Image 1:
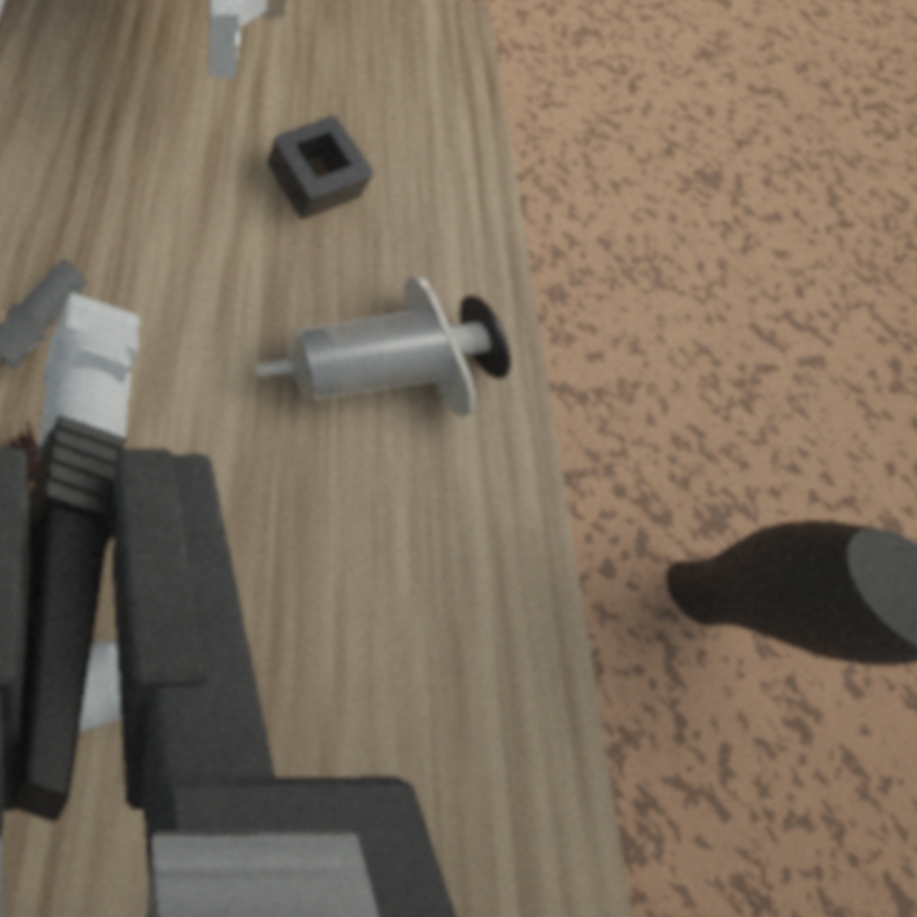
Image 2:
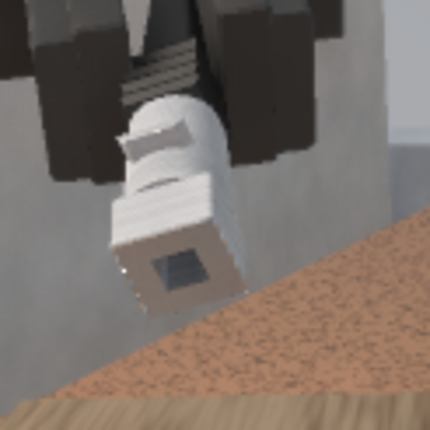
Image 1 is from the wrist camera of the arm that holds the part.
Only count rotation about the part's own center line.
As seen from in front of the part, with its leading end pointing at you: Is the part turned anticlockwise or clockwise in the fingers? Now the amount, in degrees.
Anticlockwise, 17°
